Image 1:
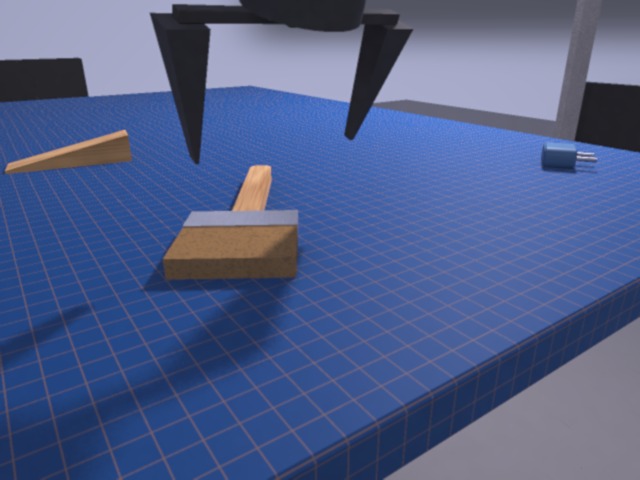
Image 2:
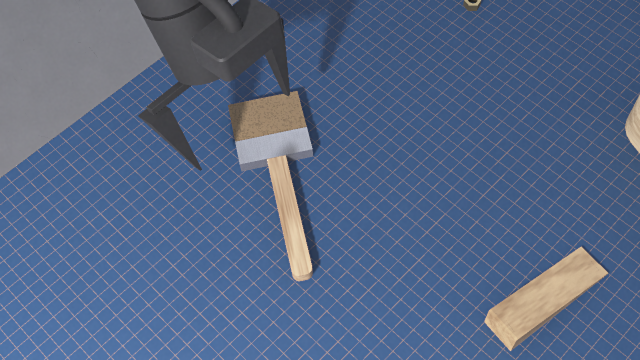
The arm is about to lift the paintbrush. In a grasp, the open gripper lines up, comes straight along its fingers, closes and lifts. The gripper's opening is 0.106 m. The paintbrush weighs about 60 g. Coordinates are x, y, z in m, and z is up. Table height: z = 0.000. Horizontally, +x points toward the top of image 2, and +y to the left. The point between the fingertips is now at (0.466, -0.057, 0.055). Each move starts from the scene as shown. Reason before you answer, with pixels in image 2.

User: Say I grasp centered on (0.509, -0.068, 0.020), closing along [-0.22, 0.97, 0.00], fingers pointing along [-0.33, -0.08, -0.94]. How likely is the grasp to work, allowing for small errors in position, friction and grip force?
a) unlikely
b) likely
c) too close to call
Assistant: Open fingertips: (208, 125) and (316, 102)
Their height above the table: 0.020 m
Way in: clear.
Between the pads: nothing. They close 0.007 m short of it.
Answer: a

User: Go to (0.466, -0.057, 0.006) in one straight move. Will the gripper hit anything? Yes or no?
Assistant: Path of the gripper's tip: (244, 130) to (250, 159)
Height above the table: 0.055 m to 0.006 m
After 0.043 m, a finger hits the paintbrush at (287, 120).
Answer: Yes

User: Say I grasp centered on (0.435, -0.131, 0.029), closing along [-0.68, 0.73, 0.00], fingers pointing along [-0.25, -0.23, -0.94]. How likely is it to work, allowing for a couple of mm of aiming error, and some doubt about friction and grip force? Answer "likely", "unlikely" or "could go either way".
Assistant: Open fingertips: (284, 210) and (370, 139)
Their height above the table: 0.029 m
Way in: clear.
Between the pads: nothing. They close 0.017 m short of it.
Answer: unlikely
